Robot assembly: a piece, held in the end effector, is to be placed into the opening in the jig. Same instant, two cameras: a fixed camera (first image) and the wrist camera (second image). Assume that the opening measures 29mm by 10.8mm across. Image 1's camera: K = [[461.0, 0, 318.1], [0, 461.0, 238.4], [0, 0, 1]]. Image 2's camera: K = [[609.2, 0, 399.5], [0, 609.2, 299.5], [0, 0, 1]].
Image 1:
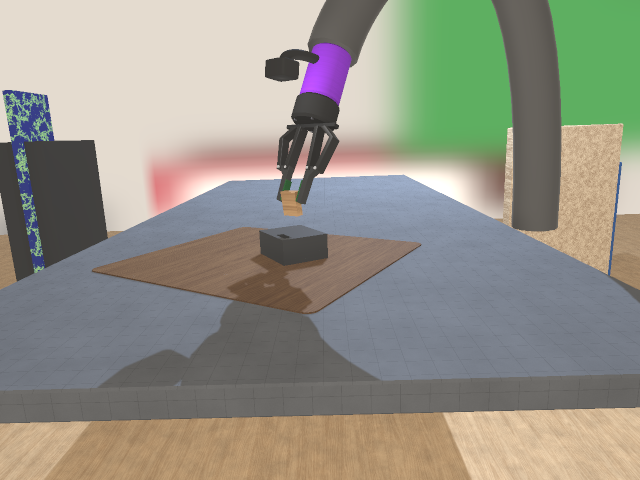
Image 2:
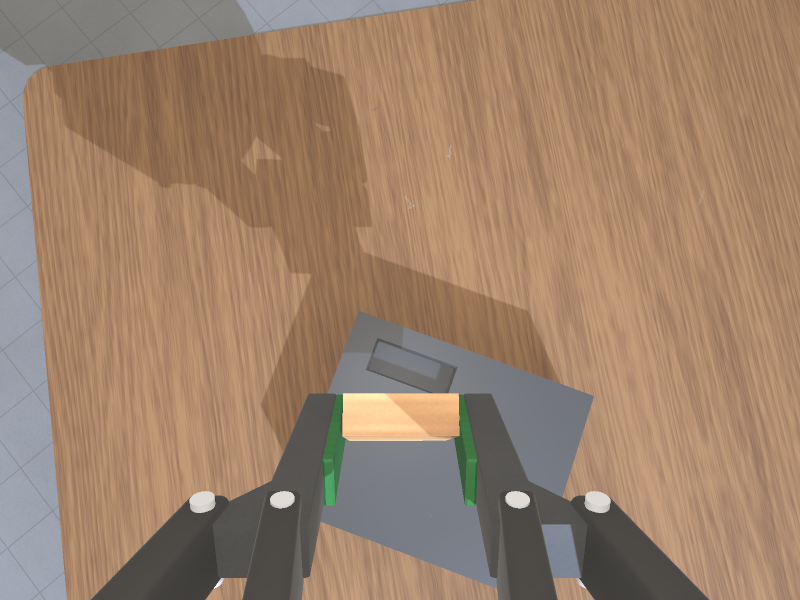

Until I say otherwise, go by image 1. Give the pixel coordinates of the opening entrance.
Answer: (283, 236)
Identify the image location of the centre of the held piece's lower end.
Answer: (293, 214)
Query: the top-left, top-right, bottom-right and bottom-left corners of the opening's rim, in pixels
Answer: (276, 234), (282, 234), (291, 237), (284, 238)
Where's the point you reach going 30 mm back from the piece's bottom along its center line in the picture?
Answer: (290, 195)
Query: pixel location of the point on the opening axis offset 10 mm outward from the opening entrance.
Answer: (283, 229)
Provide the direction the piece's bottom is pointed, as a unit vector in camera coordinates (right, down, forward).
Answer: [0.13, 0.95, 0.28]
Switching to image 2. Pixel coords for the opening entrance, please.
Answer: (411, 368)
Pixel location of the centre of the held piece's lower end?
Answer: (397, 423)
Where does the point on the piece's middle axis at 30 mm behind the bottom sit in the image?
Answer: (400, 416)
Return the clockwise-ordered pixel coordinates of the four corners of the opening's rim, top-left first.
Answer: (378, 339), (455, 367), (445, 397), (367, 368)
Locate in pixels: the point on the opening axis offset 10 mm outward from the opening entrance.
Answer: (412, 367)
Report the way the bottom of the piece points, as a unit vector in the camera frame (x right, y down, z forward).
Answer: [-0.03, 0.25, 0.97]
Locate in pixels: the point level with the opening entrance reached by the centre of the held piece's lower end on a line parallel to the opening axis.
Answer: (397, 418)
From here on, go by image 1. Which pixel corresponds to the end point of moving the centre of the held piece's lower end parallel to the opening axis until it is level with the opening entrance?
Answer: (294, 234)
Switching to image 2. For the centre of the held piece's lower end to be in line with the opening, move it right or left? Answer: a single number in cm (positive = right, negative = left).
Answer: 0.51
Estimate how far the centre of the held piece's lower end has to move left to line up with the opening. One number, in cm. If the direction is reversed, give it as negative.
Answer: -0.51
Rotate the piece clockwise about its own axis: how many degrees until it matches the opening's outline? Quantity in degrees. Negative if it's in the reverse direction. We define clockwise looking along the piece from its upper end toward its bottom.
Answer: 20
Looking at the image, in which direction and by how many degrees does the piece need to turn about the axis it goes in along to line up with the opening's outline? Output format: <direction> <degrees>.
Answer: clockwise 20
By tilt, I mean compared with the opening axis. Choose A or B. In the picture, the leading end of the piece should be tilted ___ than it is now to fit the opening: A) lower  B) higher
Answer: B
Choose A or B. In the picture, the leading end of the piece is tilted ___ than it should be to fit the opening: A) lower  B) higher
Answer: A
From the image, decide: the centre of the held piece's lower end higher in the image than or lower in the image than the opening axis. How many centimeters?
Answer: Lower, 1.74 cm
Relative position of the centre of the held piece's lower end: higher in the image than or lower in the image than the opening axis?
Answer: Lower
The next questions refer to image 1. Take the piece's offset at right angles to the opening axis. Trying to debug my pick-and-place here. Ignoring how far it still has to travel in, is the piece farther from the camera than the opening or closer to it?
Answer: Farther
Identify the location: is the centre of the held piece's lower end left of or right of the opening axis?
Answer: Right
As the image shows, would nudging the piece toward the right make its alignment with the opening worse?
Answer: Yes
